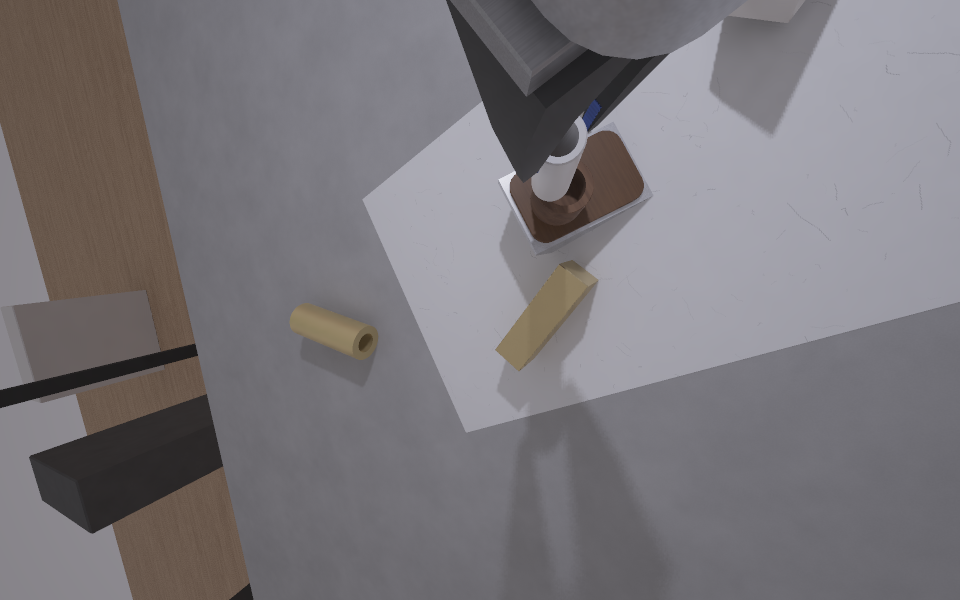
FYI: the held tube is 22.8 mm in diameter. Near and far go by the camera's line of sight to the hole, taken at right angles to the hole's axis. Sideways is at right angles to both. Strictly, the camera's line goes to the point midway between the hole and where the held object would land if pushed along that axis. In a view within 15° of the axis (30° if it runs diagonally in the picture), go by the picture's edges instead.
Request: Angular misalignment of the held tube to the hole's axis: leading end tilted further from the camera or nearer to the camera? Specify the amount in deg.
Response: further, 10°
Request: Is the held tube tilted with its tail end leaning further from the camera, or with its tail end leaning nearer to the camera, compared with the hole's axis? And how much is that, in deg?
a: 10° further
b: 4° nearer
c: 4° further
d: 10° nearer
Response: d
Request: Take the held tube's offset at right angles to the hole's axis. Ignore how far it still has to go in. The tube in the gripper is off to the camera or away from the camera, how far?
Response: To the camera, 7.5 mm.
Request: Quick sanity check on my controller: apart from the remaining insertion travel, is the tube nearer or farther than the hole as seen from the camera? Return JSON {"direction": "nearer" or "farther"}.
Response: {"direction": "nearer"}
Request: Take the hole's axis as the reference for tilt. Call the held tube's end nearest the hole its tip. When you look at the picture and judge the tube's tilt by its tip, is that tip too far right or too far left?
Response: The tip is too far right.
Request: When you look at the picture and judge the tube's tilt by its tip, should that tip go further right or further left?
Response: The tip should go further left.
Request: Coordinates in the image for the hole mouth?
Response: (564, 184)
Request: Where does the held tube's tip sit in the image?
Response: (550, 182)
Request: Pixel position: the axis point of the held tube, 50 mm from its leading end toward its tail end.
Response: (555, 156)
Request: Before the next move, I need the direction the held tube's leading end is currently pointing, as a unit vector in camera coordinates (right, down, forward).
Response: [0.15, -0.08, 0.99]
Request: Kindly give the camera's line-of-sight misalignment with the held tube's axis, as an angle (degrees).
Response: 14°
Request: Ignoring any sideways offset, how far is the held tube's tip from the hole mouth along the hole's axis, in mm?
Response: 12.4 mm
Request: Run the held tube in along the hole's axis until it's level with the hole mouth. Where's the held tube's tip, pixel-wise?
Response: (547, 189)
